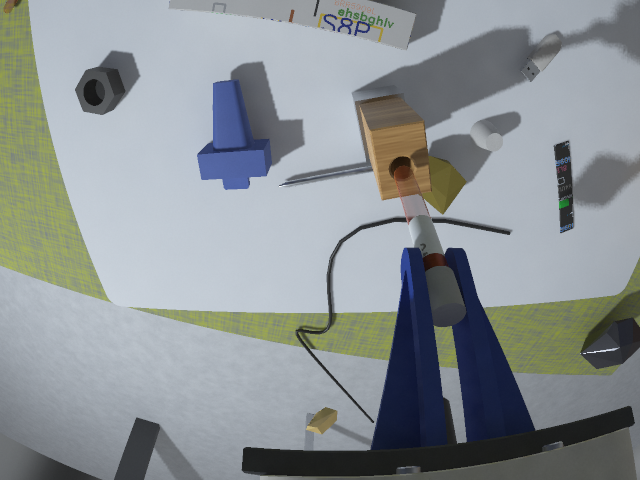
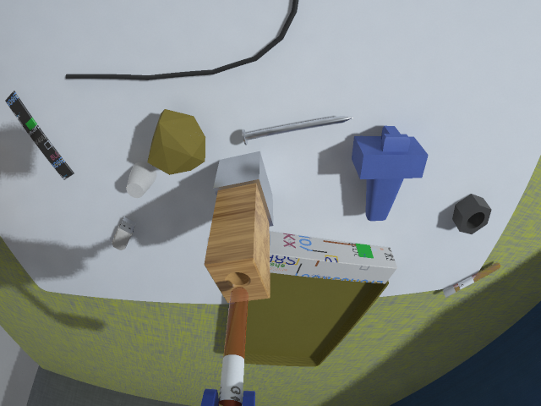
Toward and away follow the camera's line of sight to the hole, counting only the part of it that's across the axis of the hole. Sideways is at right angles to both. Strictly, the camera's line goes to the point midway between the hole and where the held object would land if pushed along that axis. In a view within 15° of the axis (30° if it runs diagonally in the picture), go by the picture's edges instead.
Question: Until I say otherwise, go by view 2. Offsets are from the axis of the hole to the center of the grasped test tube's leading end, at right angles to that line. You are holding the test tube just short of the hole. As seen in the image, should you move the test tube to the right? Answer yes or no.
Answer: No
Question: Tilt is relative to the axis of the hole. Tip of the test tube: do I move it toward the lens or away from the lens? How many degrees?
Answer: Toward the lens, 6.9°
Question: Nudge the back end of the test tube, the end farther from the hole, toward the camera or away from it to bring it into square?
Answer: Away from it
